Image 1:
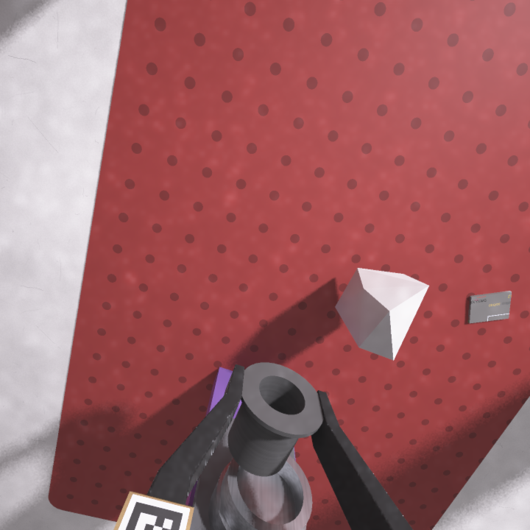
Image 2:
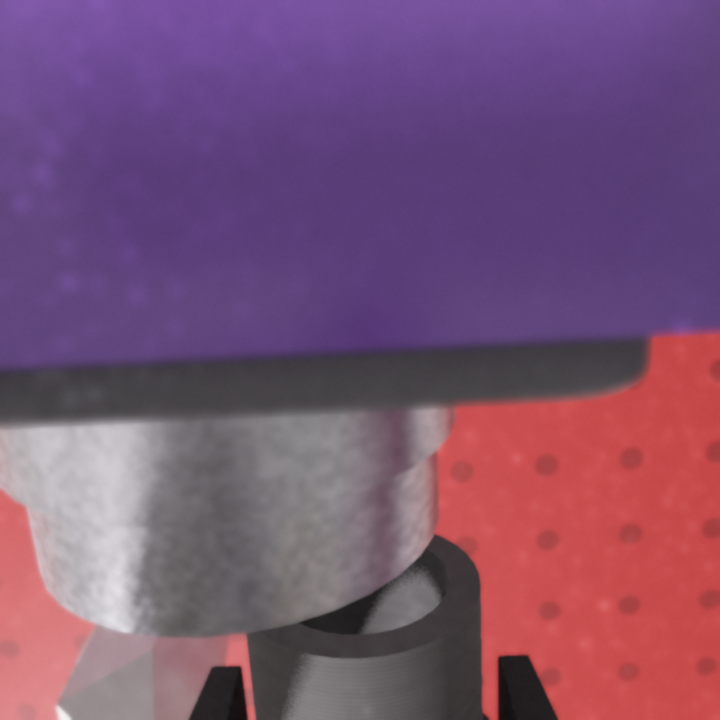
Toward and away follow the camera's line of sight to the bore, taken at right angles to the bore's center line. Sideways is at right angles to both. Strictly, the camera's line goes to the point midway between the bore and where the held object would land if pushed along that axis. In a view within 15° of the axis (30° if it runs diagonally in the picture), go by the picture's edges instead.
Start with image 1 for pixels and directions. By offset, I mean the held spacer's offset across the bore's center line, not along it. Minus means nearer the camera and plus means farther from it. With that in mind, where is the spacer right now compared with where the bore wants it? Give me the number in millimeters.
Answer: +1.2 mm
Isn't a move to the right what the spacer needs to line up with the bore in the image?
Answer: Yes
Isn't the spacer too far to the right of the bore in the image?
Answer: No
